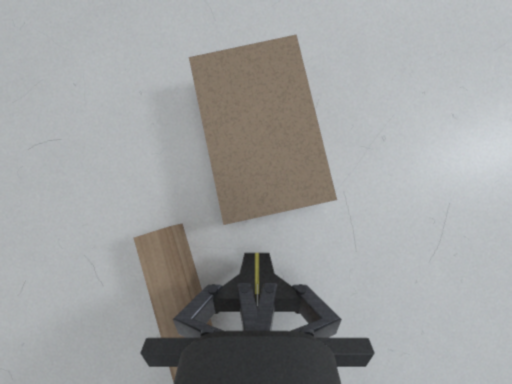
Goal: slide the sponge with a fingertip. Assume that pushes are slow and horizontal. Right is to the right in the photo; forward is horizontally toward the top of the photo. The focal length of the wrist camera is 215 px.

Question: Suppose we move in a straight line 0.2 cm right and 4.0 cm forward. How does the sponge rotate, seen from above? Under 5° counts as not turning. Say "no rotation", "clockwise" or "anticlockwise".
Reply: no rotation

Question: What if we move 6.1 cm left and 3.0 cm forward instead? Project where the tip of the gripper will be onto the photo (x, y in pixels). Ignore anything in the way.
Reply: (156, 208)
